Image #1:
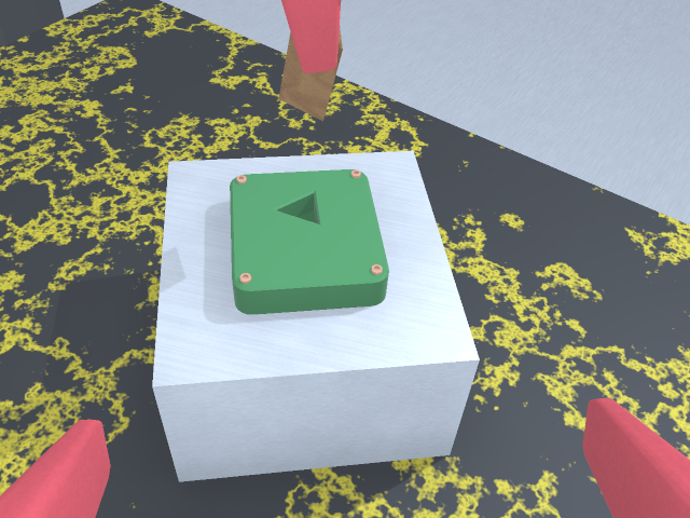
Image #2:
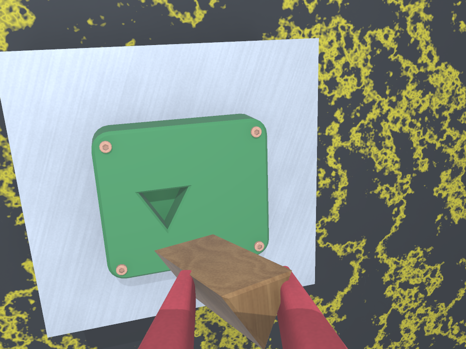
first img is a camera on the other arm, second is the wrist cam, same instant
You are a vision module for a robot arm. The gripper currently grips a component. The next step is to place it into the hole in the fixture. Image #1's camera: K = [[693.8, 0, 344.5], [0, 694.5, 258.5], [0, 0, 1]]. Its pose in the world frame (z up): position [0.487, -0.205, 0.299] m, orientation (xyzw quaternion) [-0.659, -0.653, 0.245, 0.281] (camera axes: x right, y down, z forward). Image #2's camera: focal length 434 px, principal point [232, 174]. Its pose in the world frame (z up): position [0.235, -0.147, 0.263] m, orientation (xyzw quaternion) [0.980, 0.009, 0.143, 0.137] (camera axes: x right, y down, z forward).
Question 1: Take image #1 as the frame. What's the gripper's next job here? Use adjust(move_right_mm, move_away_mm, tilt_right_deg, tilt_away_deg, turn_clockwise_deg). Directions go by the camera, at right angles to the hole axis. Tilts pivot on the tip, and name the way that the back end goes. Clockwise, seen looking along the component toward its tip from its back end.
adjust(-1.6, -1.1, -9, 16, 0)
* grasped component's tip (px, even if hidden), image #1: [306, 102]
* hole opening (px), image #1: [302, 207]
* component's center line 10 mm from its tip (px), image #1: [311, 84]
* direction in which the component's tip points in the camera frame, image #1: [-0.20, 0.47, 0.86]
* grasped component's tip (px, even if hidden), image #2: [185, 259]
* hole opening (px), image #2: [165, 203]
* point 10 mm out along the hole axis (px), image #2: [168, 212]
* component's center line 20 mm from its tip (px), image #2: [219, 280]
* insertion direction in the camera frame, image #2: [-0.28, -0.27, 0.92]
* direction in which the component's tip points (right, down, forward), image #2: [-0.53, -0.11, 0.84]
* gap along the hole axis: 0.0538 m
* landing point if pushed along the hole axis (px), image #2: [162, 200]
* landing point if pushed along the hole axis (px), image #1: [306, 205]

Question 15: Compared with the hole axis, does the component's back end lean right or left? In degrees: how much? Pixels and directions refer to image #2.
17° right

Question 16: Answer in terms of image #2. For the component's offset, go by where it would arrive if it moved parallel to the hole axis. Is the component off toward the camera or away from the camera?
toward the camera
